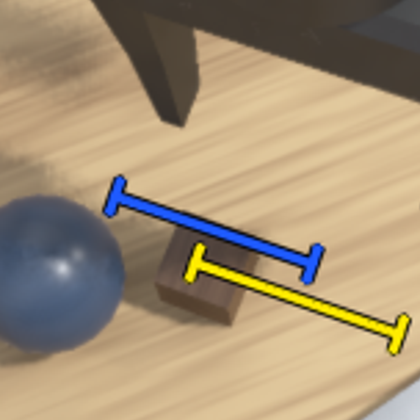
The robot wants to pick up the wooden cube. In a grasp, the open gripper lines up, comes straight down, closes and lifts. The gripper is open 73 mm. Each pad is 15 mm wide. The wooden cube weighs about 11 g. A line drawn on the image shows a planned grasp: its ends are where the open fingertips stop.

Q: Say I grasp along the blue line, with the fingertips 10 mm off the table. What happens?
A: It's held firmly, and lifts cleanly.
